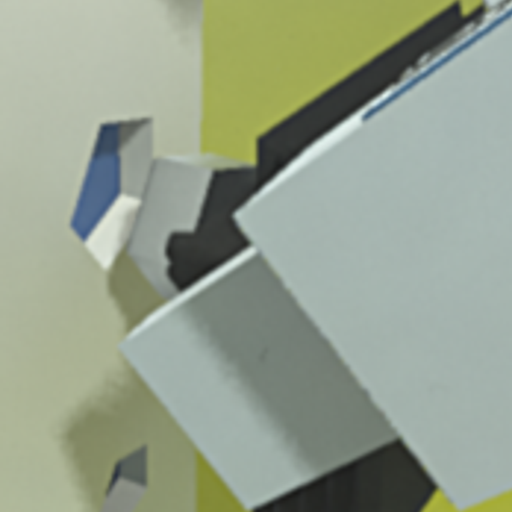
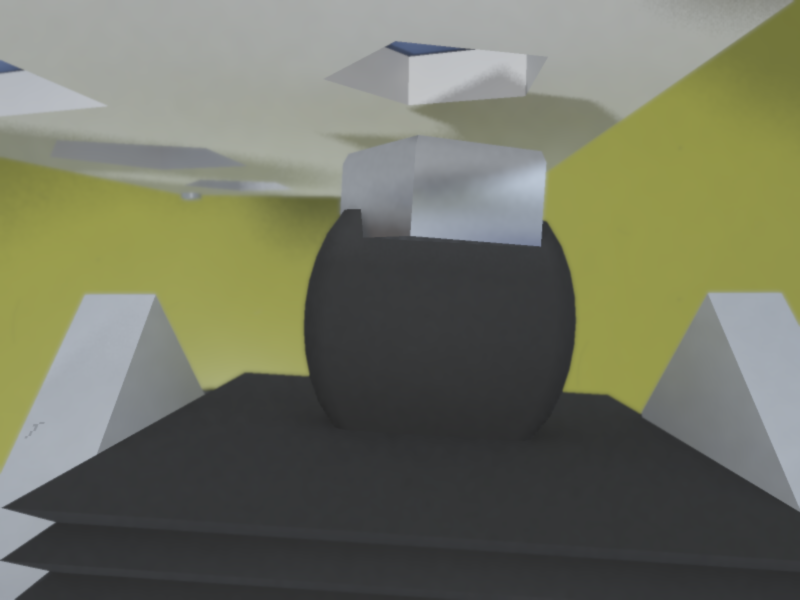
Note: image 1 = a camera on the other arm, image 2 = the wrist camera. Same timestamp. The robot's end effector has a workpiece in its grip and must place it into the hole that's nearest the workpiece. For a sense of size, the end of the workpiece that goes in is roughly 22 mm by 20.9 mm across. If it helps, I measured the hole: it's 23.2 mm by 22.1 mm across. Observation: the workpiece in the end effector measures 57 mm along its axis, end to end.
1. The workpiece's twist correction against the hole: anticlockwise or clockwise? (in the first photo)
The twist correction is anticlockwise.
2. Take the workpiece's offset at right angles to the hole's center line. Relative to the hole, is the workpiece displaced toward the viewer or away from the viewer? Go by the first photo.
Away from the viewer
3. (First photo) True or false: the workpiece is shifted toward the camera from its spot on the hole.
False
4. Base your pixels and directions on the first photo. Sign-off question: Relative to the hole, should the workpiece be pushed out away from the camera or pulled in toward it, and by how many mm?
In toward the camera, 2.7 mm
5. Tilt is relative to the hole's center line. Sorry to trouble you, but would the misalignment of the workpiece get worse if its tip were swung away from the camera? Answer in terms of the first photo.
Yes
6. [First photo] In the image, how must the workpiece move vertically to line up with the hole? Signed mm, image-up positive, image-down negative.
+2.1 mm
